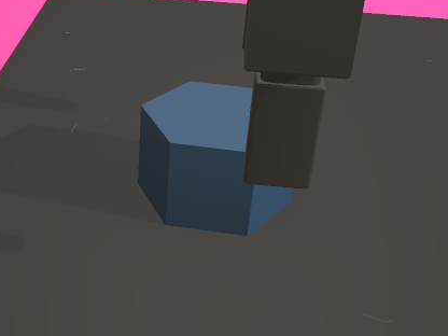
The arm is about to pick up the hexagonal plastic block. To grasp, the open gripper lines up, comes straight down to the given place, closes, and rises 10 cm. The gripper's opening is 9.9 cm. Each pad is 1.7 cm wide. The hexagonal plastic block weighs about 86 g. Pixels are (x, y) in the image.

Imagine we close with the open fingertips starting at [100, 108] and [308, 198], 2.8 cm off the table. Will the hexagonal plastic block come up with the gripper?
Yes.
